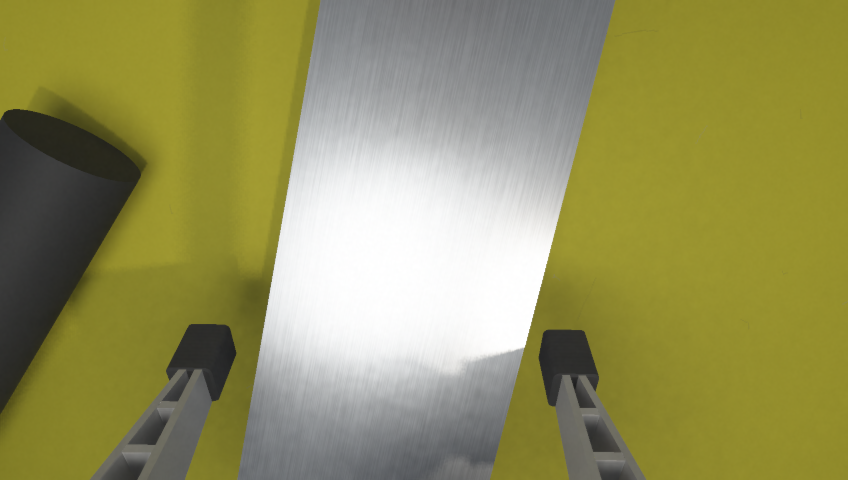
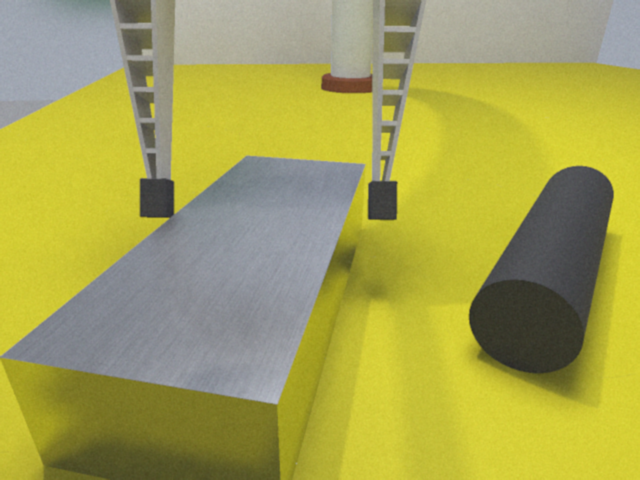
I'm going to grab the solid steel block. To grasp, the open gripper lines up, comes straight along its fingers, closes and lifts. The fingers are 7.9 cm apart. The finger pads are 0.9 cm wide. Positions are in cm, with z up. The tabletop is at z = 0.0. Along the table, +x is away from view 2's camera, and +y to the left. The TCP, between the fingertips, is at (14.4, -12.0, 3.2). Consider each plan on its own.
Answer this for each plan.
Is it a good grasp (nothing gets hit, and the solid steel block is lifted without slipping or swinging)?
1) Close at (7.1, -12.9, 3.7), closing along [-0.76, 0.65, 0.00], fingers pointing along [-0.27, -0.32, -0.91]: No
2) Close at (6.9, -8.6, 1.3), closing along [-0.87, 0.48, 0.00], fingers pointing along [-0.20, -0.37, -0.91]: No
